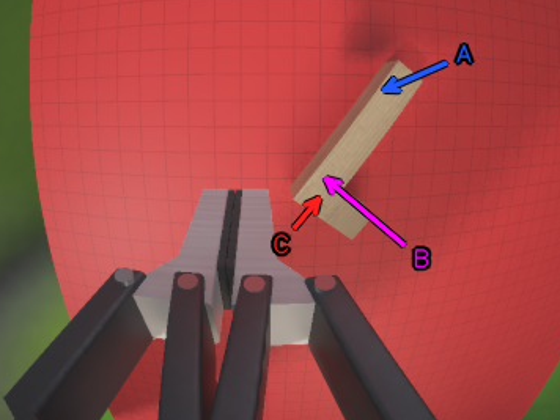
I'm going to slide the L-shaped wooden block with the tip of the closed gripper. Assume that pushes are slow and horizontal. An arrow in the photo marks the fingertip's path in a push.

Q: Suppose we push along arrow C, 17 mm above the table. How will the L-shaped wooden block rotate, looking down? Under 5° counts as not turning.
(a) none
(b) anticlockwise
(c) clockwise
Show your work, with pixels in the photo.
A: The push goes from (295, 227) to (318, 199).
In the photo, it goes mostly up.
The center of mass is at (352, 152).
The push's line passes through the center of mass.
Pushing up, through the center of mass, slides it with almost no turn.
Answer: a
